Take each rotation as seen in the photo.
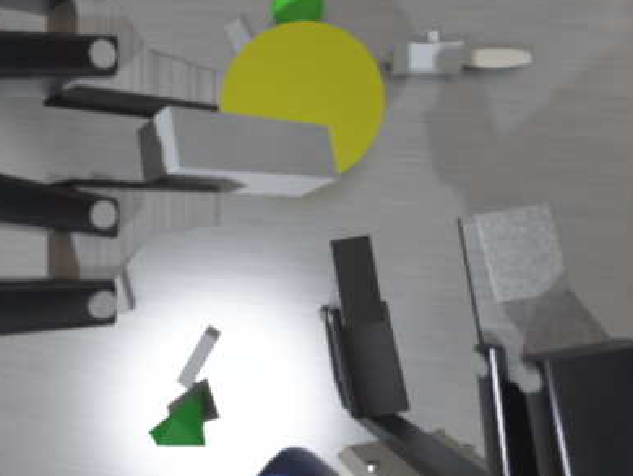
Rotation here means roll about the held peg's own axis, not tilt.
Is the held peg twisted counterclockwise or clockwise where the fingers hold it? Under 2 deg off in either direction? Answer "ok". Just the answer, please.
counterclockwise

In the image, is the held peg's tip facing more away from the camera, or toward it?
away

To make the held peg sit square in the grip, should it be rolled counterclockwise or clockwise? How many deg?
clockwise, 14 deg
